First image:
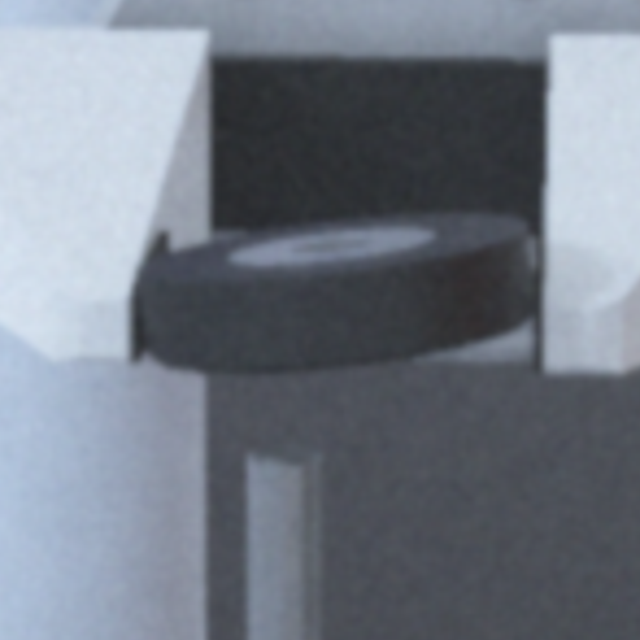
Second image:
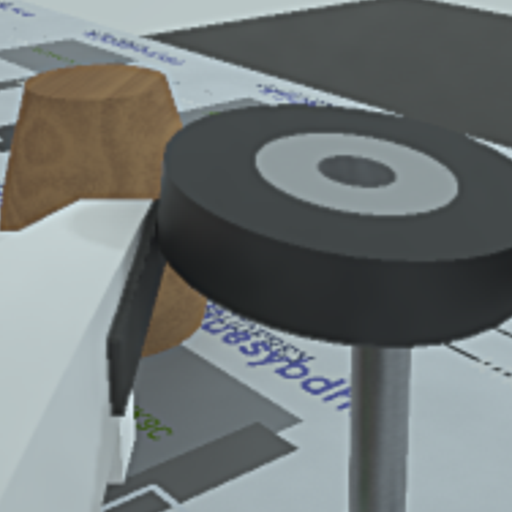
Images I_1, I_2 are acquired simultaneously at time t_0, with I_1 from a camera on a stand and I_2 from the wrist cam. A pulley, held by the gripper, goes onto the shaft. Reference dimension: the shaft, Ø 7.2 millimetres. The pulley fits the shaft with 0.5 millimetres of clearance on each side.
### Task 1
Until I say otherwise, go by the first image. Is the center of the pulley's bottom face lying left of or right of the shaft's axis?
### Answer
Right
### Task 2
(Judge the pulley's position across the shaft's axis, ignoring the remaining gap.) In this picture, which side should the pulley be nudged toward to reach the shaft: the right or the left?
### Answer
It should be nudged toward the left.
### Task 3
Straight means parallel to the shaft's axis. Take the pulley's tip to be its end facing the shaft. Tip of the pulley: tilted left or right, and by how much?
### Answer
Right by 7°
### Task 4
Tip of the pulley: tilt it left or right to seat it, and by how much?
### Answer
Left by 7°
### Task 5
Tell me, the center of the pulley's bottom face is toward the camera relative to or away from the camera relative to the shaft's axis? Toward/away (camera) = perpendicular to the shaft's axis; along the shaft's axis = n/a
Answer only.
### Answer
Away
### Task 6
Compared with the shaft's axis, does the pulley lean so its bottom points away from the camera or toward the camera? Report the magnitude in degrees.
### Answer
Toward, 4 degrees
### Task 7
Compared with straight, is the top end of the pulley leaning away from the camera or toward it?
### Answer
Away
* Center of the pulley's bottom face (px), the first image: (342, 338)
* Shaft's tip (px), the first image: (285, 452)
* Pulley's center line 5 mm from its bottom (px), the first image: (336, 289)
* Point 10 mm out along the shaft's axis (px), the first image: (285, 352)
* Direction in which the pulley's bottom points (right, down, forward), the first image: [0.12, 0.99, 0.04]
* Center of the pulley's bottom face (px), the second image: (344, 252)
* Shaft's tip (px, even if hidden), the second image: (382, 286)
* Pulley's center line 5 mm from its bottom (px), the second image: (350, 209)
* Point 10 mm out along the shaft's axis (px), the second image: (384, 206)
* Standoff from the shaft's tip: 0.9 cm
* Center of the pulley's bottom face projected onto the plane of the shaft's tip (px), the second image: (343, 329)
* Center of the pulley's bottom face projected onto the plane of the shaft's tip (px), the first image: (342, 426)
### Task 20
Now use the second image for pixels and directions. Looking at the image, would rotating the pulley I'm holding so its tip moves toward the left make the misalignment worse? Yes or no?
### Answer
Yes
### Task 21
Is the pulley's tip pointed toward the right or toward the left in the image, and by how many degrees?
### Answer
Toward the left, 7°
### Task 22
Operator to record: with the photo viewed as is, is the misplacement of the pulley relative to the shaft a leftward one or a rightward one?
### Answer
Leftward
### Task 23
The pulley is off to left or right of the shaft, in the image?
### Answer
Left
